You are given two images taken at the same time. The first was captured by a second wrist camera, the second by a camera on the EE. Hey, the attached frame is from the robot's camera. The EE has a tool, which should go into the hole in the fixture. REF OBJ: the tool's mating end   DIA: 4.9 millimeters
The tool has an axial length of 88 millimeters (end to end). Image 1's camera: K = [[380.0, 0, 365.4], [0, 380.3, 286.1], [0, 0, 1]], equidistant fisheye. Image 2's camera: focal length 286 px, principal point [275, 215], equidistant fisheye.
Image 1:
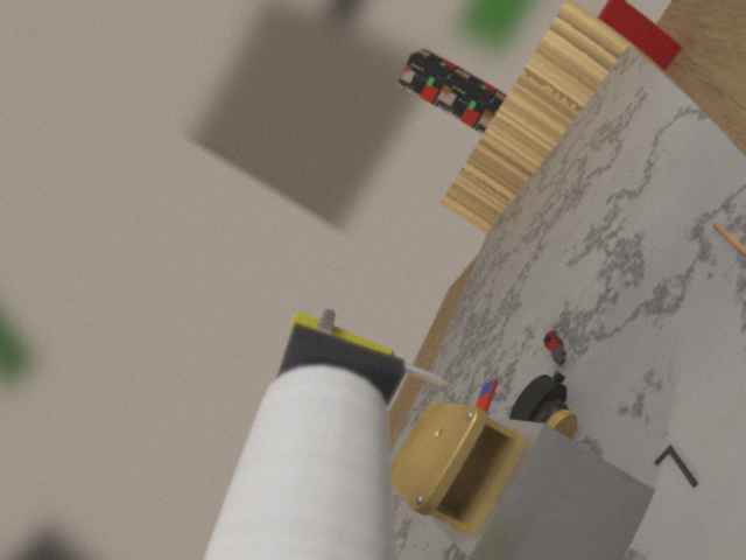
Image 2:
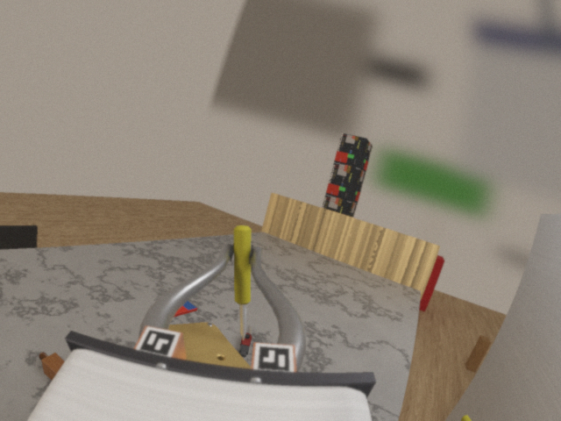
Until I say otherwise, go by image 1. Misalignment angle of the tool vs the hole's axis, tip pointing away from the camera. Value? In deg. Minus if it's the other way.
-10
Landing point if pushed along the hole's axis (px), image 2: [242, 344]
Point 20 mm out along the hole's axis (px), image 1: [404, 411]
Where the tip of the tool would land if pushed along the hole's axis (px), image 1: [456, 389]
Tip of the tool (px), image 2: [243, 340]
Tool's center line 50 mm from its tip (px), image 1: [358, 348]
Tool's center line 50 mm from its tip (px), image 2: [242, 279]
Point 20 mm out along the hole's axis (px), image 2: [226, 335]
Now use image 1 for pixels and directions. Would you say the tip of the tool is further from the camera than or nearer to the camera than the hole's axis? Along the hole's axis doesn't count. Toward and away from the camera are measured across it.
Further
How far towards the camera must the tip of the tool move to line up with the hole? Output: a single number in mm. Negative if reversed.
13.0
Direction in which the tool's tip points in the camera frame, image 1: [0.92, 0.36, -0.18]
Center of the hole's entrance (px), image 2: [220, 357]
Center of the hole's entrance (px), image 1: [439, 432]
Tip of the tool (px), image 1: [449, 384]
